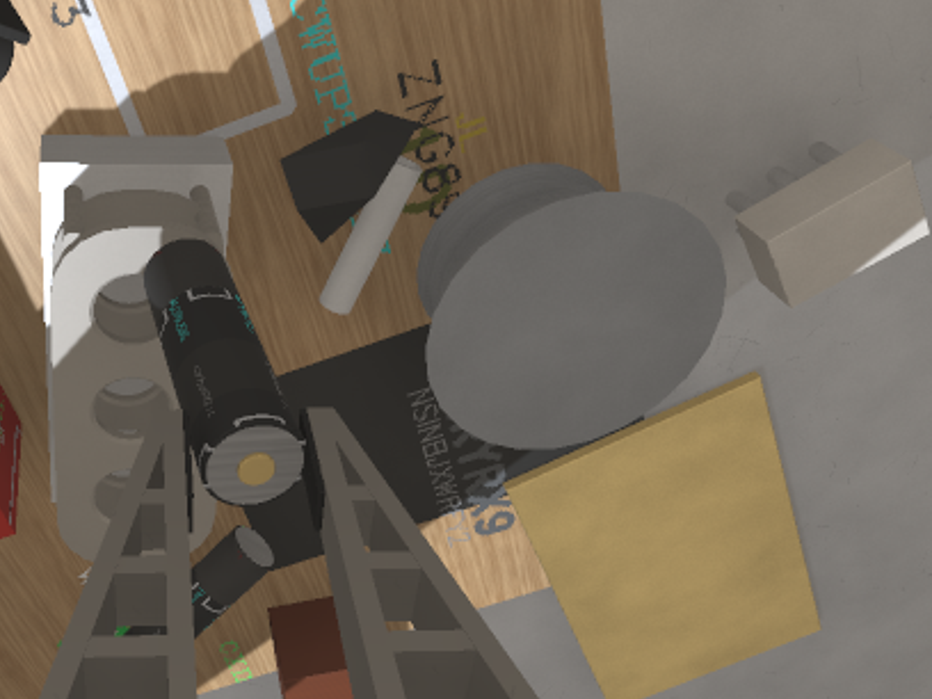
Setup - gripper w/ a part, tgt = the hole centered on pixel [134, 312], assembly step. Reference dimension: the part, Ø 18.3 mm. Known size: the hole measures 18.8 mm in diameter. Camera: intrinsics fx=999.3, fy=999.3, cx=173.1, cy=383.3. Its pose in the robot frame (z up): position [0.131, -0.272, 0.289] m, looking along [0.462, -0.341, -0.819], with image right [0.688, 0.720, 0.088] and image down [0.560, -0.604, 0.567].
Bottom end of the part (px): (184, 275)
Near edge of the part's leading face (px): (179, 238)
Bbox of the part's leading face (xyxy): [143, 237, 225, 311]
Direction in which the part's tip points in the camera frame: [-0.17, -0.57, 0.80]
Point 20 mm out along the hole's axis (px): (139, 359)
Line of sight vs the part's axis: 31°
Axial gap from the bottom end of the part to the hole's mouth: 9.3 mm
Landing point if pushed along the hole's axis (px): (180, 255)
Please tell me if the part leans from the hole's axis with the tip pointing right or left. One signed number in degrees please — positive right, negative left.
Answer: -5
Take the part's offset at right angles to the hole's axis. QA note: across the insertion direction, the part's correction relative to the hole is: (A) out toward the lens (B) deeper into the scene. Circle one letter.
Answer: B
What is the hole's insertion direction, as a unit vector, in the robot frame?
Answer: [0.00, 0.00, -1.00]
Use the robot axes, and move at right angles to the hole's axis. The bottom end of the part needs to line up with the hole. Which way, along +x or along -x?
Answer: +x
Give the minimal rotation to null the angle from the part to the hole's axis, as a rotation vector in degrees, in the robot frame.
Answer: [3, -4, 0]
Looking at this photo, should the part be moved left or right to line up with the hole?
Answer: It should be moved left.
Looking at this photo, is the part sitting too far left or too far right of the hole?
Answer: It's sitting too far right.
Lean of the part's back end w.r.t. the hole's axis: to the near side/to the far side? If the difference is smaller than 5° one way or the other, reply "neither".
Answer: neither
